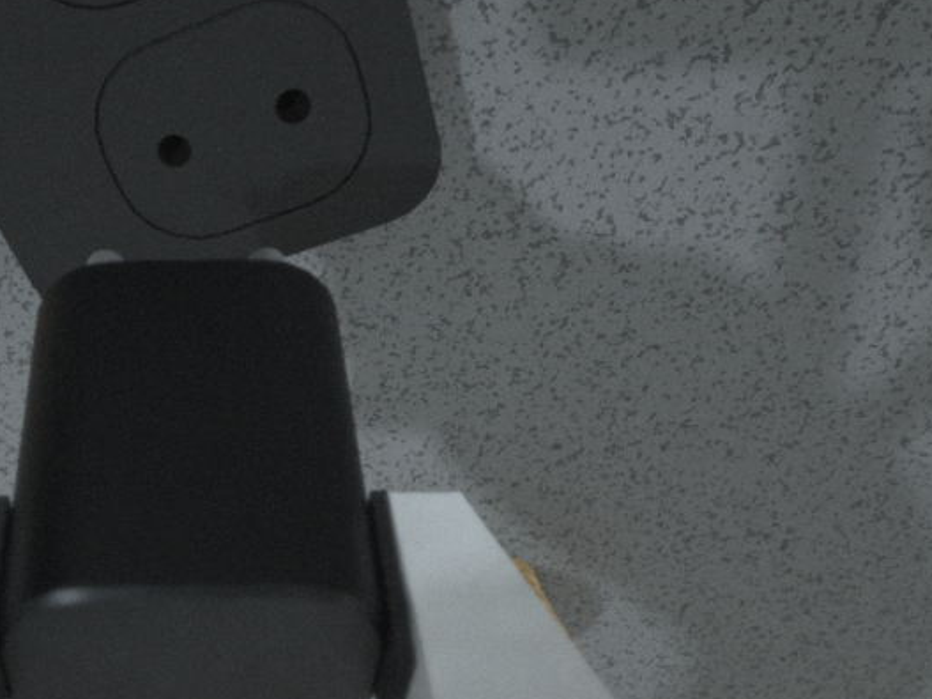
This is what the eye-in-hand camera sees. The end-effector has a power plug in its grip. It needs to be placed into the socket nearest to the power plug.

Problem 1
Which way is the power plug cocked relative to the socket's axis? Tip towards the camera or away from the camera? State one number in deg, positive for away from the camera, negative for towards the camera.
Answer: -5
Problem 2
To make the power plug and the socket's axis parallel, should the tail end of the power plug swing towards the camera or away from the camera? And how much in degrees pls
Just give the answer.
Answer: 5° towards
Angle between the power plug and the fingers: 0°
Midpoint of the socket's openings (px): (232, 129)
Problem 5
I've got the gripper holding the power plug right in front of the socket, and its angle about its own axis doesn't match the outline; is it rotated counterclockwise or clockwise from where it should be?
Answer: It's rotated 21° clockwise from where it should be.
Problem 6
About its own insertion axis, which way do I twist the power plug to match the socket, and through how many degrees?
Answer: Counterclockwise, through 21 degrees.
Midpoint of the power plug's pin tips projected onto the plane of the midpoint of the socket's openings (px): (193, 102)
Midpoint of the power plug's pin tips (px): (186, 261)
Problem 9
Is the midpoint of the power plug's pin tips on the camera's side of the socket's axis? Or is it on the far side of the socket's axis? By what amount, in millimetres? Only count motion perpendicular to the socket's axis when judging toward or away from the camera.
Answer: 4.0 mm to the camera's side
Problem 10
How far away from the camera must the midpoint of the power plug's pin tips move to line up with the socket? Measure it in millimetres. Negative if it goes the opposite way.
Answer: 4.0
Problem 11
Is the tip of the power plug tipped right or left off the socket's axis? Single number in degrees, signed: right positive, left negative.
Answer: -2
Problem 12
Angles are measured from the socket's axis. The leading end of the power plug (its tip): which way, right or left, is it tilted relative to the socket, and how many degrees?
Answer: Left, 2°
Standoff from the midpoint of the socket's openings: 43.4 mm
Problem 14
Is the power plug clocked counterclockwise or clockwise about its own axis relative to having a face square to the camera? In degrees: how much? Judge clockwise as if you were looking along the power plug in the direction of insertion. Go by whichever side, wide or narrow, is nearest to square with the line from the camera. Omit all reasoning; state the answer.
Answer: 0°
